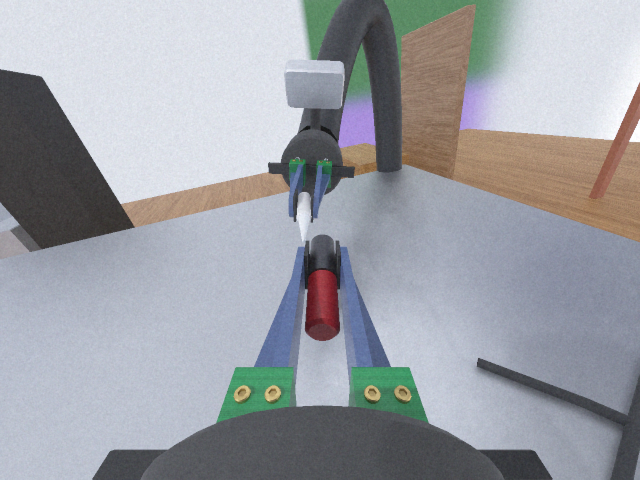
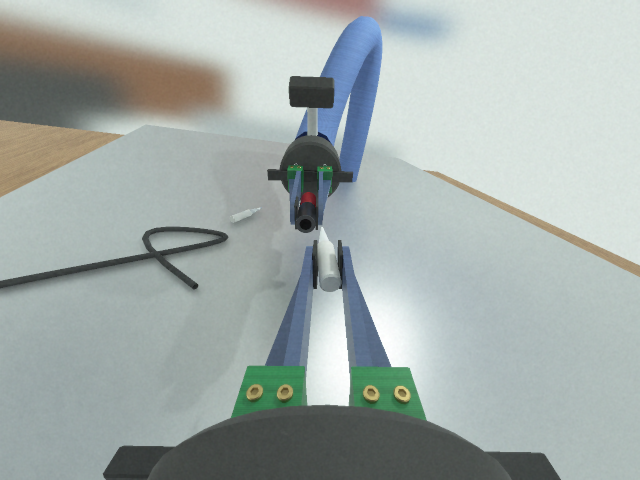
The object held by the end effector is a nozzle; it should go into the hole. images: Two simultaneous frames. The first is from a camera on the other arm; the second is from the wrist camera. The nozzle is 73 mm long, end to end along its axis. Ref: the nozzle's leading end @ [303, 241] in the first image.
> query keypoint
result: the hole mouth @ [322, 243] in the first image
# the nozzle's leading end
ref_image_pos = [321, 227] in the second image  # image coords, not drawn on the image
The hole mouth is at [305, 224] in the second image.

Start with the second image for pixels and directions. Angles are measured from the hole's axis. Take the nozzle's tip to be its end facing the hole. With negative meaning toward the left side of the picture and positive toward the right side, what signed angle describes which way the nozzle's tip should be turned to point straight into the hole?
+3°
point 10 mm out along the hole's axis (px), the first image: [322, 235]
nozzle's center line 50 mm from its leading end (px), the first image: [304, 208]
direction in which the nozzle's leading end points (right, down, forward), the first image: [0.05, 0.57, -0.82]
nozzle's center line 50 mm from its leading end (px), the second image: [327, 261]
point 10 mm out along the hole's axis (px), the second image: [304, 229]
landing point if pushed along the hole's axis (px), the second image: [321, 225]
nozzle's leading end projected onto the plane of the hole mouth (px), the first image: [303, 245]
